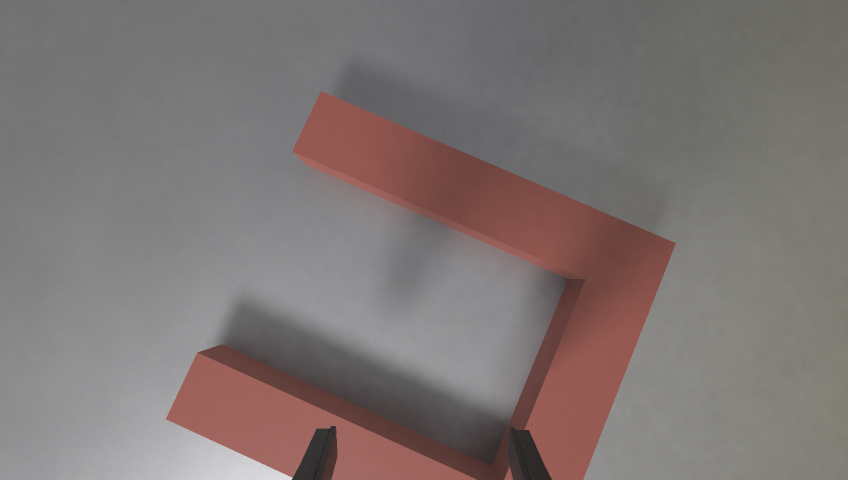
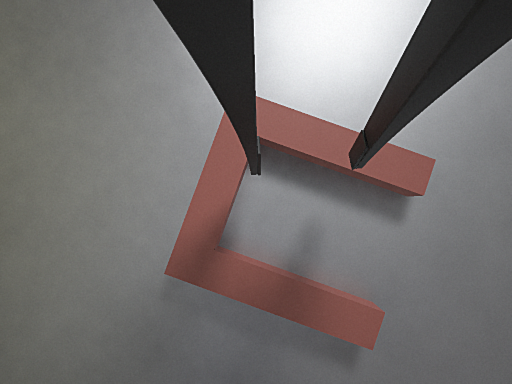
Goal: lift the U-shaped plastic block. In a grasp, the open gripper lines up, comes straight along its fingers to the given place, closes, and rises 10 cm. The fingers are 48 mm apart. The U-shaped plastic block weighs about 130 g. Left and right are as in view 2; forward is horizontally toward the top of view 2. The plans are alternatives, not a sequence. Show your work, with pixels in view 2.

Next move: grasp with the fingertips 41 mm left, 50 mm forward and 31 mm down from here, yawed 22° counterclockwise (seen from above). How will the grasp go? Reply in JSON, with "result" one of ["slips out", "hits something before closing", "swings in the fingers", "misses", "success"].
Open fingertips: (200, 110) and (266, 79)
Their height above the table: 9 mm
Way in: clear.
The fingers overlap it by 9 mm from their tips.
They meet a corner or a slope.
That's too steep for friction to hold.
Answer: {"result": "slips out"}

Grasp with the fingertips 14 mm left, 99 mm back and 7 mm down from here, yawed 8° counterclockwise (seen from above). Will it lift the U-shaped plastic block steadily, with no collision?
Open fingertips: (235, 356) and (322, 338)
Their height above the table: 33 mm
Way in: clear.
Between the pads: nothing. They close 14 mm short of it.
Answer: No.

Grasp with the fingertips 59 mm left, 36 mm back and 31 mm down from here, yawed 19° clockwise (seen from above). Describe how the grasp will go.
Open fingertips: (169, 216) and (241, 237)
Their height above the table: 9 mm
Way in: clear.
The fingers overlap it by 12 mm from their tips.
Width at the pads: 23 mm
Once gripped, the pads press on it head-on.
Weight: about 130 g
Center of mass: (281, 209)
The pads can hold that.
Answer: It's held firmly, and lifts cleanly.

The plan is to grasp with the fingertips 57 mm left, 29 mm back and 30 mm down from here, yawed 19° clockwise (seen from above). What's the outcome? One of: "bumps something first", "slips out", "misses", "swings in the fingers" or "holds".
Open fingertips: (172, 205) and (244, 226)
Their height above the table: 10 mm
Way in: clear.
The fingers overlap it by 11 mm from their tips.
Width at the pads: 23 mm
Once gripped, the pads press on it head-on.
Weight: about 130 g
Center of mass: (281, 209)
The pads can hold that.
Answer: holds

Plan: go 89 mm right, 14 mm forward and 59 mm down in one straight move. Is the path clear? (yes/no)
Path of the gripper's tip: (305, 164) to (410, 156)
Height above the table: 40 mm to -19 mm
After 37 mm, a finger hits the U-shaped plastic block at (389, 151).
Answer: no
